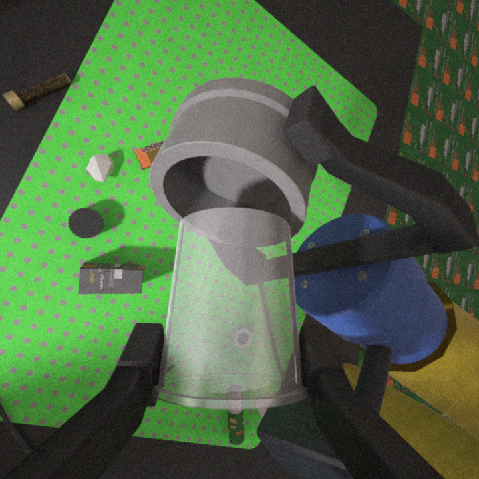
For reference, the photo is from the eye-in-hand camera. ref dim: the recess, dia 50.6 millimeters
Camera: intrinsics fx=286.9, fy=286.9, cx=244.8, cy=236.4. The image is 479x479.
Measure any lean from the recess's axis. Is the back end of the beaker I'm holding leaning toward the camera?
No.

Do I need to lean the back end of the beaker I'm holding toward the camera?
Yes.

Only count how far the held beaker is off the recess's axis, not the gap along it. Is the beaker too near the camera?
No

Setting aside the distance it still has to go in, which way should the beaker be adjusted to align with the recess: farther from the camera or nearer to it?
Nearer

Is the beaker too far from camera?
Yes

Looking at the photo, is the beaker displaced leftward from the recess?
No

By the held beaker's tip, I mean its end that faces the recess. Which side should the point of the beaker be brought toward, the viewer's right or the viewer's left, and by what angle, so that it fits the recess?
The viewer's right, 15°

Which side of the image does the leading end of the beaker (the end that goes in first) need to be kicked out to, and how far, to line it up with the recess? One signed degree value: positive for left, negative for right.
-15°
